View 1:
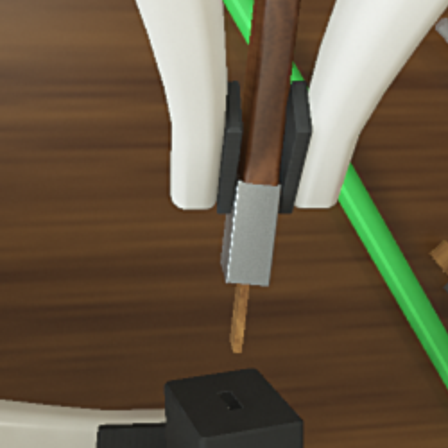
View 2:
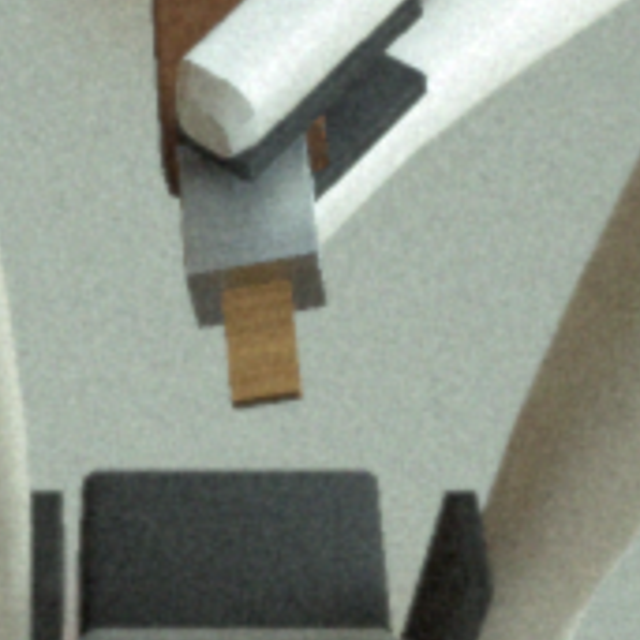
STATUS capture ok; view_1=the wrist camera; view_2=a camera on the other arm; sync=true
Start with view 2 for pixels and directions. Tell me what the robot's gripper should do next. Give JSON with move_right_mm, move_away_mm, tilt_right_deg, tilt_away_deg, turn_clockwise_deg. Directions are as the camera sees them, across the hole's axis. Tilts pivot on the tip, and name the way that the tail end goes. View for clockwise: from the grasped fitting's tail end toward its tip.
{"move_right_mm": -3.9, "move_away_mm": -0.2, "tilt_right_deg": 1, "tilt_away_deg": -8, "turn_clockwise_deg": -15}
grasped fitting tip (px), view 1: (235, 346)
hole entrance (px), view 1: (230, 399)
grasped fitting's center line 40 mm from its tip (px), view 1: (268, 68)
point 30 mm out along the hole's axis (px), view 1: (225, 206)
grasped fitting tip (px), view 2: (266, 400)
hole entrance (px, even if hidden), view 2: (219, 525)
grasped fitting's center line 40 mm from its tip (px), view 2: (233, 39)
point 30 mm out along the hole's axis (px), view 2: (201, 185)
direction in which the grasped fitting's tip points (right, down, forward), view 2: [0.00, 0.84, -0.55]
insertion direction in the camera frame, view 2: [0.00, 0.90, -0.43]
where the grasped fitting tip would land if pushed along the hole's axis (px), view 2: (274, 522)
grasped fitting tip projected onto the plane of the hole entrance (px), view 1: (237, 411)
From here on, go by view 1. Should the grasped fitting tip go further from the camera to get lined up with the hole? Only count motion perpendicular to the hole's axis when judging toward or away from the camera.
yes
